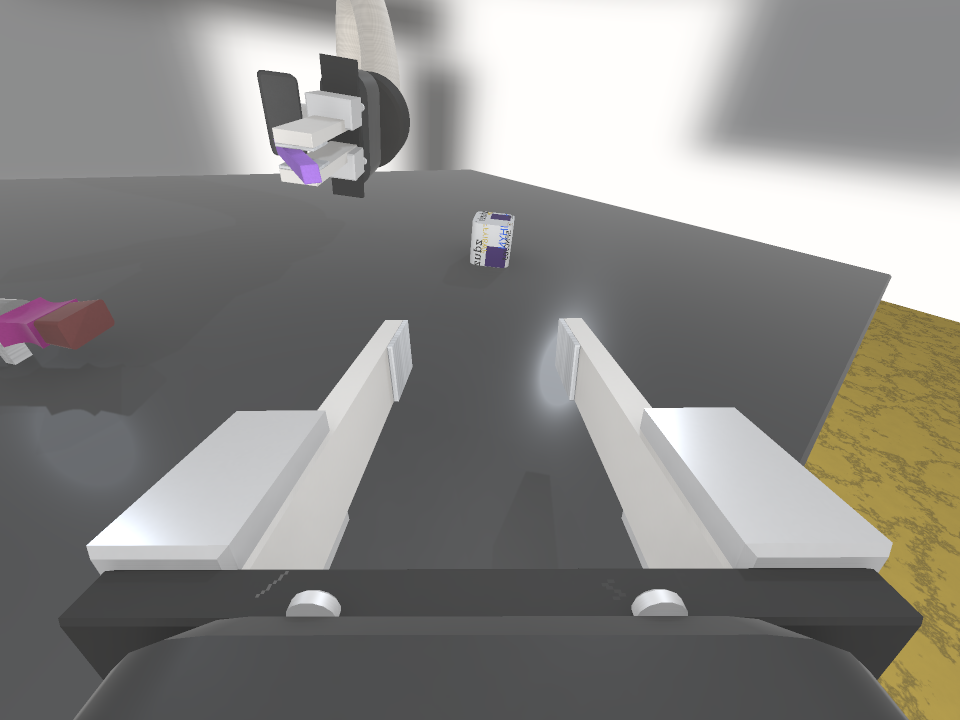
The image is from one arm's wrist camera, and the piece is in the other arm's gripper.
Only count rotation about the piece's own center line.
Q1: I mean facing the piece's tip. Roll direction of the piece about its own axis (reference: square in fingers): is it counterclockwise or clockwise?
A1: Counterclockwise
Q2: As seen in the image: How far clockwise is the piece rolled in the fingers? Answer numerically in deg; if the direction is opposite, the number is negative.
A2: -6.7
